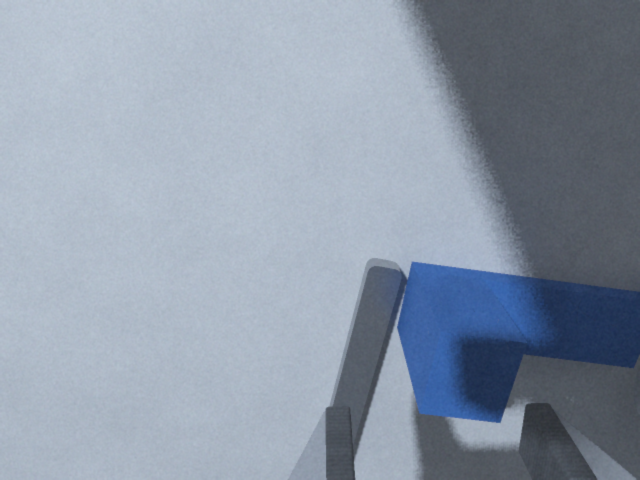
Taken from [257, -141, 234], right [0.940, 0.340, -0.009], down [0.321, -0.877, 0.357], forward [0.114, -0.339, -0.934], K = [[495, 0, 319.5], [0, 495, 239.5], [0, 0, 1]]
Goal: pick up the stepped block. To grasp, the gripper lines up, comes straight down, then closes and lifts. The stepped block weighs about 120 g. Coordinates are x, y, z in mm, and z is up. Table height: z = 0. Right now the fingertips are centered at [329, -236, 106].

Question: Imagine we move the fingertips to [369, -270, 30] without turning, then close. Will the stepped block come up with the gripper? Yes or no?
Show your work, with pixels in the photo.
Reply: Open fingertips: [392, 393] and [503, 391]
Their height above the table: 30 mm
Way in: clear.
Between the pads: nothing. They close 5 mm to the side of it.
Answer: No

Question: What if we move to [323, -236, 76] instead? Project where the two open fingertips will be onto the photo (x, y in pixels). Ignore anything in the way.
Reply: [329, 368] and [475, 365]

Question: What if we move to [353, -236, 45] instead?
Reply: [394, 345] and [519, 343]
